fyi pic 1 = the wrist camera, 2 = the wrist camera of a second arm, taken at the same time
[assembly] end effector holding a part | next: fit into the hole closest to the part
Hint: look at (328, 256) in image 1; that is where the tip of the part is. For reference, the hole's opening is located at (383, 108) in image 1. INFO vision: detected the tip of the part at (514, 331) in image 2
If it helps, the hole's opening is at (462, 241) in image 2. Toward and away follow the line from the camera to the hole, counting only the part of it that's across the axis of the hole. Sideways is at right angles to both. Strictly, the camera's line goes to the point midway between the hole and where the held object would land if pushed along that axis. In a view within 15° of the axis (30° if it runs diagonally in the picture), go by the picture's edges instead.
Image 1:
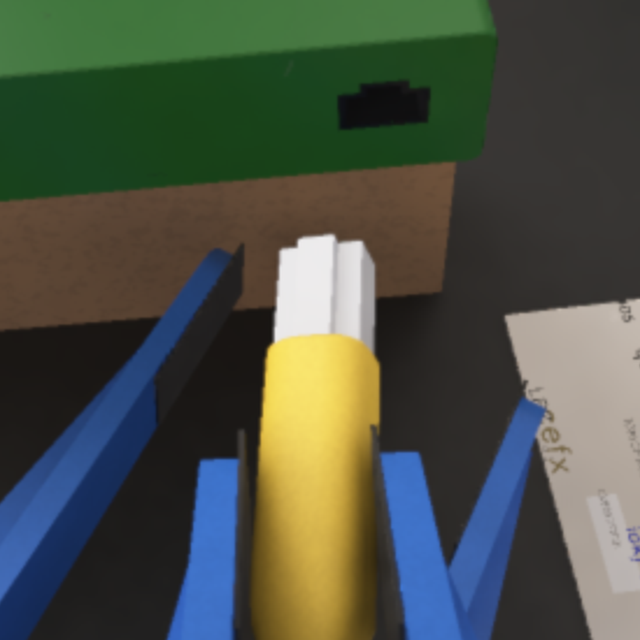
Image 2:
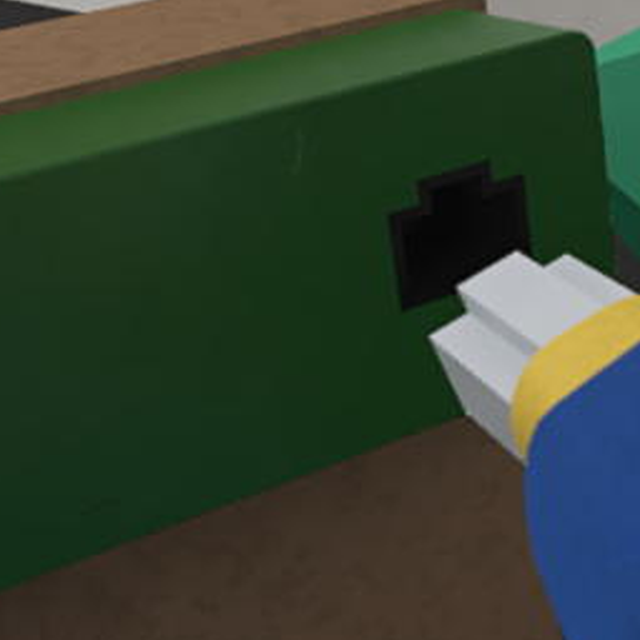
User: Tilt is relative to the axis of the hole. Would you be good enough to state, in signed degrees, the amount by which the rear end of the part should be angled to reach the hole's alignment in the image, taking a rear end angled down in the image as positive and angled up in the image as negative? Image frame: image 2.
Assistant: -5°

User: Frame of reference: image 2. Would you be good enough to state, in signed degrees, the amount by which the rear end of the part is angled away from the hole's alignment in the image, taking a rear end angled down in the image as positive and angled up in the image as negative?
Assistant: +5°

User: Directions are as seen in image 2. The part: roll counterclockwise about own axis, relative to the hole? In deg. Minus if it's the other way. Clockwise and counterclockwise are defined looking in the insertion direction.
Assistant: 17

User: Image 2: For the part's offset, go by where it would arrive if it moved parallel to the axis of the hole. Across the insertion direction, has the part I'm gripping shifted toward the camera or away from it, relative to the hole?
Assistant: It has shifted toward the camera.

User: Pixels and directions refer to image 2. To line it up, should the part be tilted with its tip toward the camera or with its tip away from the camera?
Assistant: Tilt it 7° with its tip toward the camera.

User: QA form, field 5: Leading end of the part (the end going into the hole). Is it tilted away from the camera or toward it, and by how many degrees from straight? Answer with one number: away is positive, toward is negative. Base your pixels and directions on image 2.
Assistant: 7°
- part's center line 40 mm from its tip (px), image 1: (314, 554)
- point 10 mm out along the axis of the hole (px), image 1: (393, 162)
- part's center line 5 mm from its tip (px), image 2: (544, 353)
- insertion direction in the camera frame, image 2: [-0.51, -0.20, 0.83]
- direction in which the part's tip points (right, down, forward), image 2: [-0.37, -0.23, 0.90]
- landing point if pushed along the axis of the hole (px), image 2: (343, 248)
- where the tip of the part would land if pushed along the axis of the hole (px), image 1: (308, 104)
